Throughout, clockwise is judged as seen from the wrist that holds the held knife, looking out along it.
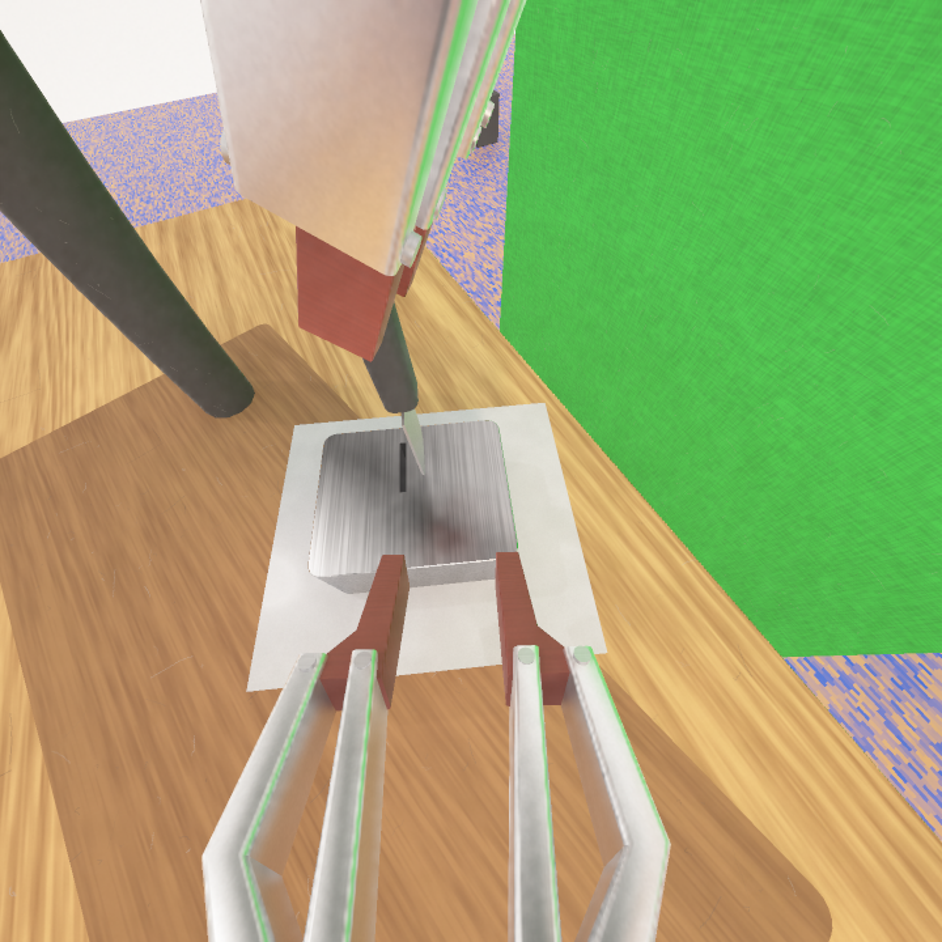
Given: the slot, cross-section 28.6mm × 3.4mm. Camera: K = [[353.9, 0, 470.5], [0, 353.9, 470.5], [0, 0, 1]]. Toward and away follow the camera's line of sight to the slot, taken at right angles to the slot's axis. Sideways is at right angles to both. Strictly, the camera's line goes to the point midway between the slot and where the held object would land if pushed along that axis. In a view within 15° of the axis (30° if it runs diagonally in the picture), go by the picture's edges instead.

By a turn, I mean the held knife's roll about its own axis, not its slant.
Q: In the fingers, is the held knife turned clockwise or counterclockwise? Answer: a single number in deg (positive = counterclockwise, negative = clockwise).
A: 19
